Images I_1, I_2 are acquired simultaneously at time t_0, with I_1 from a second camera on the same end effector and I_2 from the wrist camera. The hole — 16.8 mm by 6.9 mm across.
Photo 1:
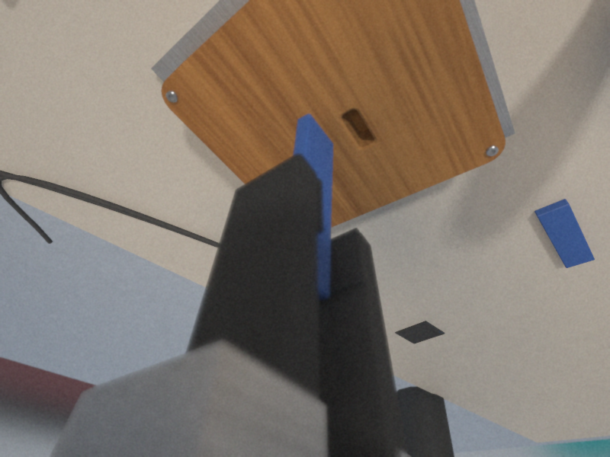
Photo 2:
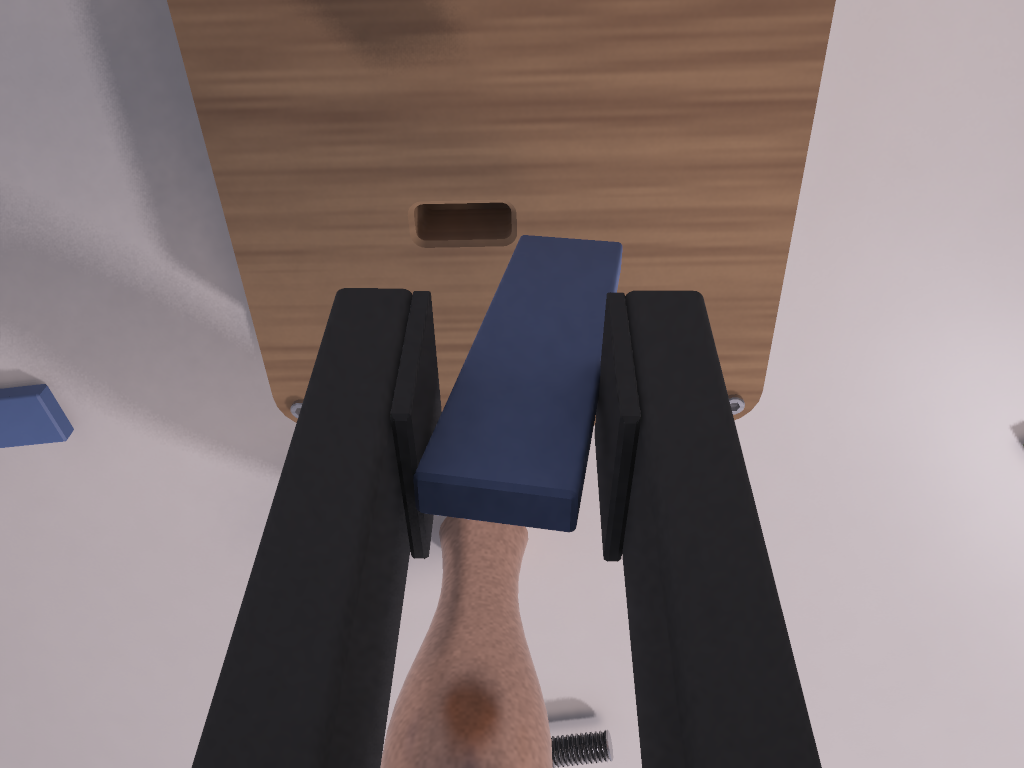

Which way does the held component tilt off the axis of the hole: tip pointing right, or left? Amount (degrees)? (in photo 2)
9° right

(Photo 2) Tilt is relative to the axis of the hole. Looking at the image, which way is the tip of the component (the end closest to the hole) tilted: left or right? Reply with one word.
right

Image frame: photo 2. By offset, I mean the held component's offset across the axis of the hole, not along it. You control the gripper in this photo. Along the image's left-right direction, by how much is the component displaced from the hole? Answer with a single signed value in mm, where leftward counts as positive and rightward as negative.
-17 mm

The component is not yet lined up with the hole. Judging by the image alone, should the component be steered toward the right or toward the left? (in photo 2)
Toward the left

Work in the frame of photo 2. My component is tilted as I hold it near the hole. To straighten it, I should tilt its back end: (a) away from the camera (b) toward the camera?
a

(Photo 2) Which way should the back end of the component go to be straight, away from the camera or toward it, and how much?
Away from the camera, 3 degrees.

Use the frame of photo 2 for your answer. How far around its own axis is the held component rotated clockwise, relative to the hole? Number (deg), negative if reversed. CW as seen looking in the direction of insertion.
2

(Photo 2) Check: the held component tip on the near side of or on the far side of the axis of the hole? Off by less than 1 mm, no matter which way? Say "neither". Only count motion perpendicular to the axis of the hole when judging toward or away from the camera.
near side

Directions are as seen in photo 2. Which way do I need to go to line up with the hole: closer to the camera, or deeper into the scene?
Deeper into the scene.

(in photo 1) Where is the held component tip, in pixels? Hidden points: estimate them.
[316, 131]

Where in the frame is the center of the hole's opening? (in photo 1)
[358, 130]

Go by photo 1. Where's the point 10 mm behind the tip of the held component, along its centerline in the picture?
[314, 152]

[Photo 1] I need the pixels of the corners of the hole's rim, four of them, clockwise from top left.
[339, 117], [355, 108], [376, 142], [360, 149]

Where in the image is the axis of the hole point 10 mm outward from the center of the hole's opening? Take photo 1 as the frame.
[358, 143]

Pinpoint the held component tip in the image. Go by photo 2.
[570, 252]

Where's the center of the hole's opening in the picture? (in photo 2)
[462, 224]

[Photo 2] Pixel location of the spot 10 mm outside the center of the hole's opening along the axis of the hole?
[458, 251]

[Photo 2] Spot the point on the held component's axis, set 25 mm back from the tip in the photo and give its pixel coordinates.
[544, 337]

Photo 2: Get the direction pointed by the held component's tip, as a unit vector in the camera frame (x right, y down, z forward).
[0.18, -0.54, 0.82]

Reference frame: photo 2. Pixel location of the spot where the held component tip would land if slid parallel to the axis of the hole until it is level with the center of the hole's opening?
[566, 189]

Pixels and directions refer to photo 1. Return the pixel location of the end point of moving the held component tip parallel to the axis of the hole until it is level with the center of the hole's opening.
[320, 101]

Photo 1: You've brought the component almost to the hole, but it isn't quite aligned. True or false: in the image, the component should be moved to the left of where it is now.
False

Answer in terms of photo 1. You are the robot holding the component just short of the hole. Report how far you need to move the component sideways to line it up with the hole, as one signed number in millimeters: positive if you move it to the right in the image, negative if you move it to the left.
+15 mm

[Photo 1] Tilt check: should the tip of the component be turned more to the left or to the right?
right
